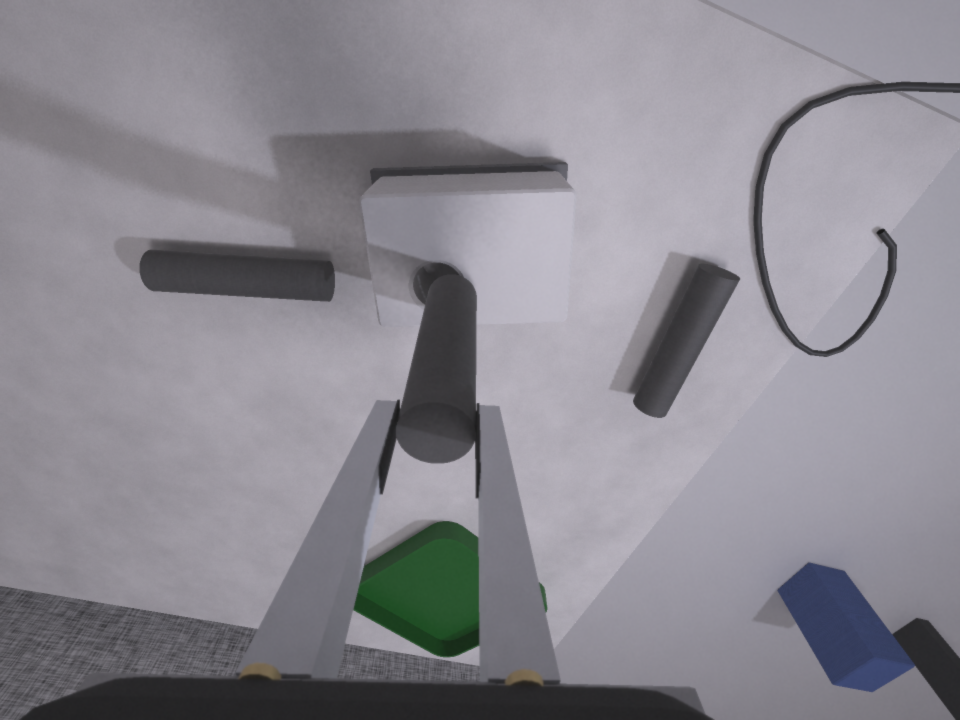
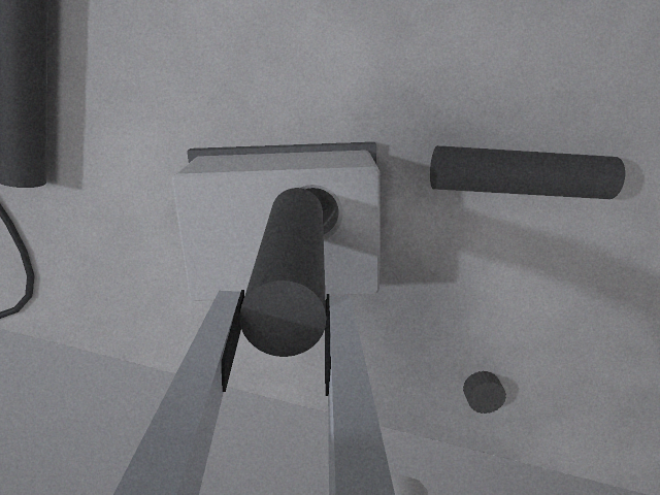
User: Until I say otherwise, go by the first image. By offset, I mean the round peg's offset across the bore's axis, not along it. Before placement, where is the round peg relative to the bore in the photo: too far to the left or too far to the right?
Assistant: It's too far to the right.
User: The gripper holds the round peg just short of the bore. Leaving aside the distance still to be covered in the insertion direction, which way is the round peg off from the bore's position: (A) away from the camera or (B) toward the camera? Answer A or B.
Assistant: A
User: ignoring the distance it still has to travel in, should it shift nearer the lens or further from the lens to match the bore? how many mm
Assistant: nearer the lens, 1.1 mm
